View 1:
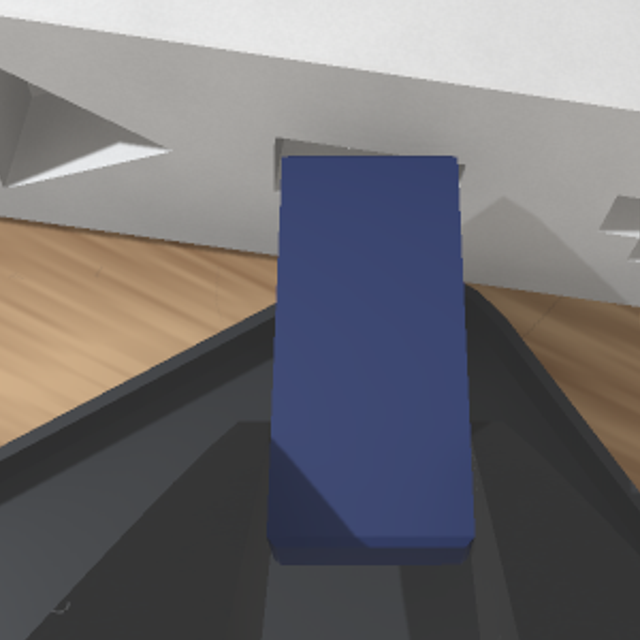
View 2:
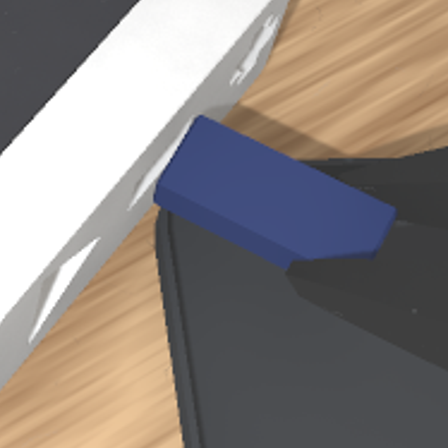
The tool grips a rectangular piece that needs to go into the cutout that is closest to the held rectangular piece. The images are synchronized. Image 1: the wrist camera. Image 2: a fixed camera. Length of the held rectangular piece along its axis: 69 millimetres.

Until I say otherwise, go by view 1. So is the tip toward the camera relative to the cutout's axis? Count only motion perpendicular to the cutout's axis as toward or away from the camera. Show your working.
View 1: tip at [369, 173], cutout at [366, 179]
View 2: tip at [174, 157], cutout at [160, 163]
Let g be the gap along the axis, d the offset away from view 1's camera, and s the offset to the right in view 1
s ≈ 0.4 mm
In view 1 it looks -1.0 mm out along the axis: 0.81 g + 0.59 d = -1.0
In view 2 it looks 2.6 mm out along the axis: 0.98 g + 0.15 d + 0.1 s = 2.6
Solving: g = 3.6 mm, d = -6.7 mm
Answer: Yes
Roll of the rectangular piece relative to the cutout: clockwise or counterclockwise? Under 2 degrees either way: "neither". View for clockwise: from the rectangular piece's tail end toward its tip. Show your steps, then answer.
Across its tip, its midline runs from [291, 173] to [447, 173]
Matched to the cutout, that would run from [291, 169] to [447, 177]
So it's rolled about 5° counterclockwise
Answer: Counterclockwise
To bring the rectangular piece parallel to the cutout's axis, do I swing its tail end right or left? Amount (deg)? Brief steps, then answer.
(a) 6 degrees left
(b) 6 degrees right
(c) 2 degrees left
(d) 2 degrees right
Tip at [369, 173]
50 mm back along its center line: [370, 437]
If it were straight, that would be at [335, 435]
The difference has a component of 35.0 px right
At about 6.38 px/mm, that's 35.0 / 6.38 = 5.5 mm
Its tail end leans asin(5.5 / 50) = 6° that way, so its tip points left
Answer: a
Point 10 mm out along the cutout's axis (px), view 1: [360, 224]
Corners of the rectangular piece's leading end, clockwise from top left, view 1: [289, 155], [450, 155], [445, 190], [293, 190]
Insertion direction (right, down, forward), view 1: [0.11, -0.91, 0.40]
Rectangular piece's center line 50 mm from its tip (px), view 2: [318, 228]
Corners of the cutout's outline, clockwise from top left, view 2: [193, 115], [183, 144], [127, 211], [135, 183]
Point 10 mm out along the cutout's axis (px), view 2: [186, 179]
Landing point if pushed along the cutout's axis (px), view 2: [164, 151]
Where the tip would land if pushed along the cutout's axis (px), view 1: [372, 156]
